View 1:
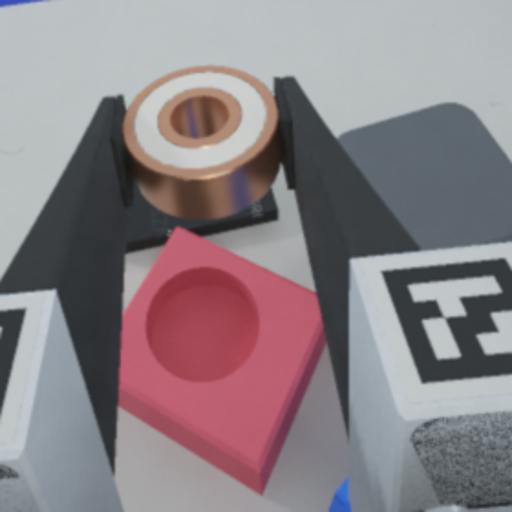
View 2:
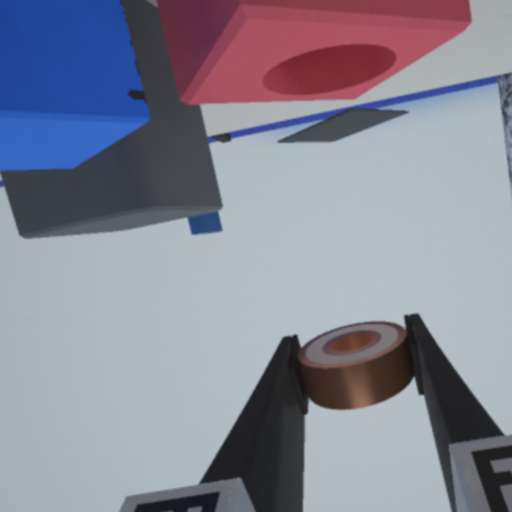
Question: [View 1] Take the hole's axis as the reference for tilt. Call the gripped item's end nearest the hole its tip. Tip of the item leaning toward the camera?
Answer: Yes
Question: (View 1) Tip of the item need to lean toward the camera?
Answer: No
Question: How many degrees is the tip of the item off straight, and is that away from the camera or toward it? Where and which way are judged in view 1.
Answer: 7°, toward the camera
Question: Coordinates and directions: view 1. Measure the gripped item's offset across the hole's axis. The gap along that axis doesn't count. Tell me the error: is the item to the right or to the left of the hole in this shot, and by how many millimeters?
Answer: To the right, 7.4 millimeters
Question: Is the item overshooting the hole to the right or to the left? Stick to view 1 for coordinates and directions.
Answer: right
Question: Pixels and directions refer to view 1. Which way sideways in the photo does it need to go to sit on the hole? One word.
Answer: left
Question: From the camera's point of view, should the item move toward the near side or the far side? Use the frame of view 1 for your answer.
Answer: Toward the near side.
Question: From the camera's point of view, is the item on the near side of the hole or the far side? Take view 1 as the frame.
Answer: The far side.
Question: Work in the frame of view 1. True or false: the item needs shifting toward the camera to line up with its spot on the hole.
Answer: True
